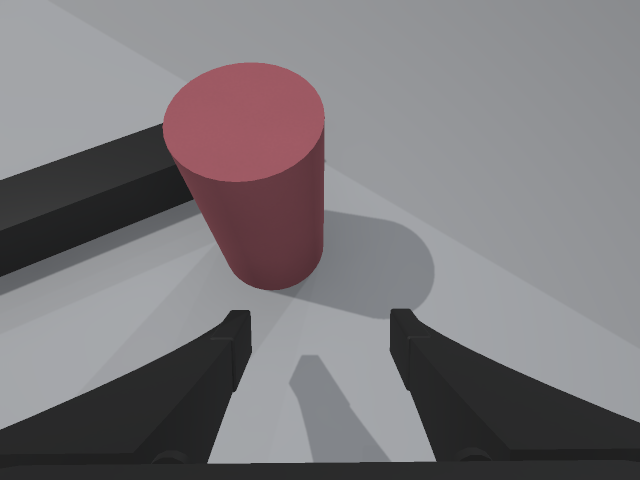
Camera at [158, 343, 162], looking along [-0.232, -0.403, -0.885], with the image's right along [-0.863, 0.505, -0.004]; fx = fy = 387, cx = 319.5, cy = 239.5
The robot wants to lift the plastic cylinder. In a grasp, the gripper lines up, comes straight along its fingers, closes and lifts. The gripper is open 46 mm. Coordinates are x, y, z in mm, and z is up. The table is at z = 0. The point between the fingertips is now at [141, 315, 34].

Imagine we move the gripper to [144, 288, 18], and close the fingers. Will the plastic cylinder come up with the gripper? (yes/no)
no
